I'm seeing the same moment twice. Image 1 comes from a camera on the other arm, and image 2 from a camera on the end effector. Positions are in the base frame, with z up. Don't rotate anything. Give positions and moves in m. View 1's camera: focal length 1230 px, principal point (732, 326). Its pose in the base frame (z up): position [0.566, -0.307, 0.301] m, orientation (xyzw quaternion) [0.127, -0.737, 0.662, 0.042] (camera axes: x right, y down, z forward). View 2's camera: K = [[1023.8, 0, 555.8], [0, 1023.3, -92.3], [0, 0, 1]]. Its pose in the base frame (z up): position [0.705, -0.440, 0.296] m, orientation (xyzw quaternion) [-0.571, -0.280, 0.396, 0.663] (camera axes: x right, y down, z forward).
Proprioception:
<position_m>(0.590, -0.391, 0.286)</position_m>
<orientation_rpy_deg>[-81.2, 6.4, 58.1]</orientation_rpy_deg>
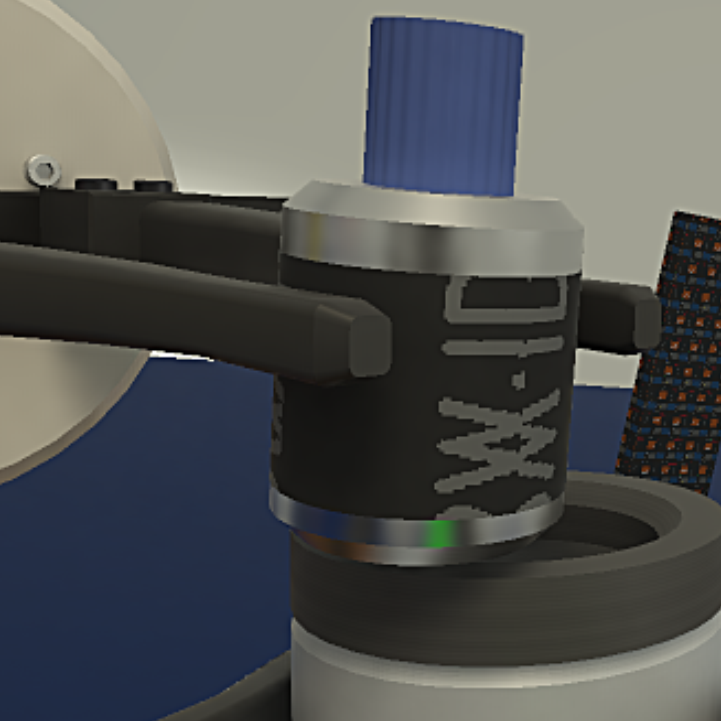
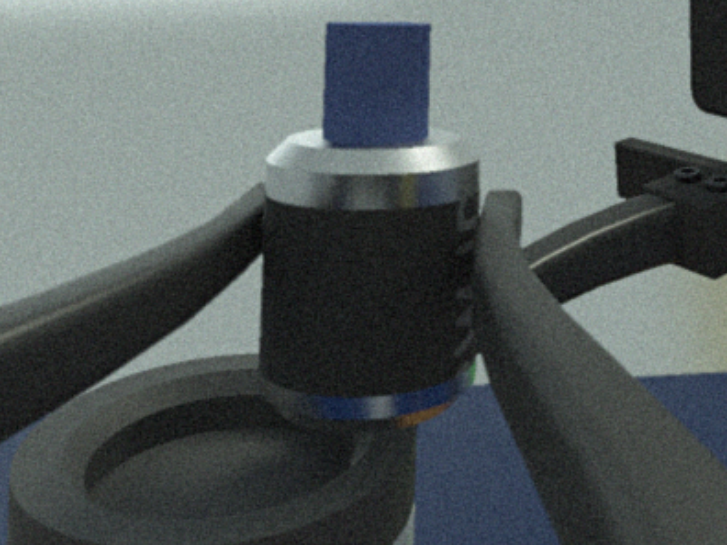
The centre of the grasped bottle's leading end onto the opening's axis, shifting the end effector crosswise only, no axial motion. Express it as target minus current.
(-0.003, -0.014, 0.001)
